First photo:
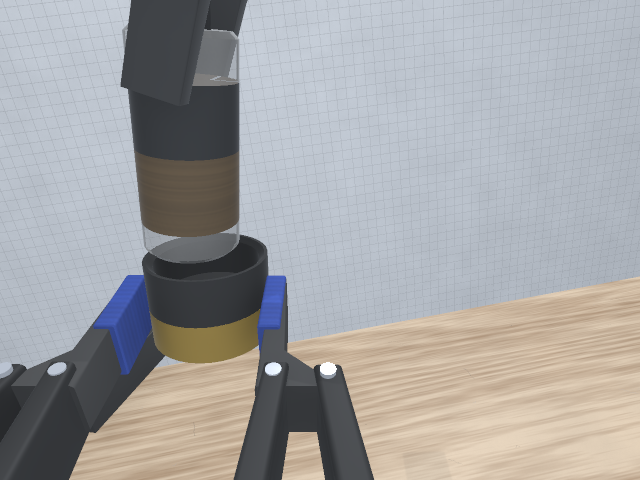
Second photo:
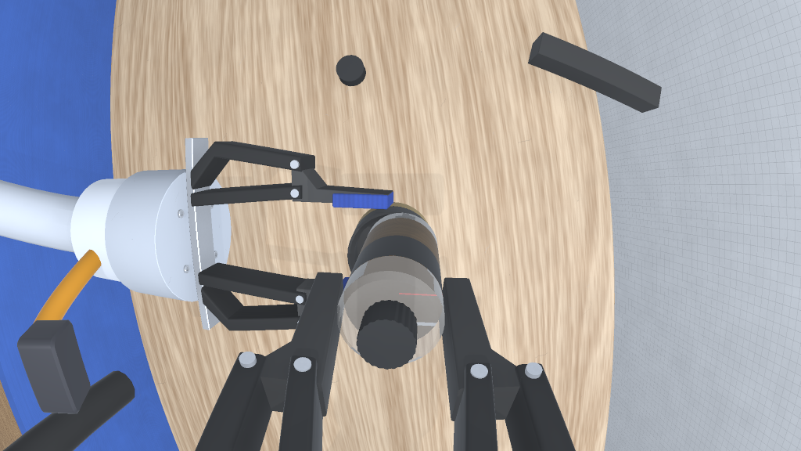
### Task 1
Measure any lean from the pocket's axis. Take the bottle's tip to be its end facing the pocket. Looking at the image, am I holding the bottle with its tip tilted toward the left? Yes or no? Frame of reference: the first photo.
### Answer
Yes

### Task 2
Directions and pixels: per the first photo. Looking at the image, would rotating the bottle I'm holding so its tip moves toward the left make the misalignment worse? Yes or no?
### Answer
Yes

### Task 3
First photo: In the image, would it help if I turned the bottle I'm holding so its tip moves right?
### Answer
Yes

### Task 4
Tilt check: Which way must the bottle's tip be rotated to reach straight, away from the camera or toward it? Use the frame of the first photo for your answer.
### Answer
The tip must be rotated 5° toward the camera.

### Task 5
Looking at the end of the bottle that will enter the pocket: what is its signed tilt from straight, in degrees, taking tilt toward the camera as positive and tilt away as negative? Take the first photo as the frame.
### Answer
-5°

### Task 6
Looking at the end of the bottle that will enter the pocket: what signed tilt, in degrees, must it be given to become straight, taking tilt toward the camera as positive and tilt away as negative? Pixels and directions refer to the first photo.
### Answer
5°

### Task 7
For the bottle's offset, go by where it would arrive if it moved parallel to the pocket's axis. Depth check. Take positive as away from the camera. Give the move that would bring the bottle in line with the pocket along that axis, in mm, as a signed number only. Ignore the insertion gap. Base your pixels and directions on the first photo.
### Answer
-6

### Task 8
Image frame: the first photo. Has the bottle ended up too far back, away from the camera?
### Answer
Yes

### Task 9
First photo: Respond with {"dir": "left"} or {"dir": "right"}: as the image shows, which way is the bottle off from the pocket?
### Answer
{"dir": "left"}
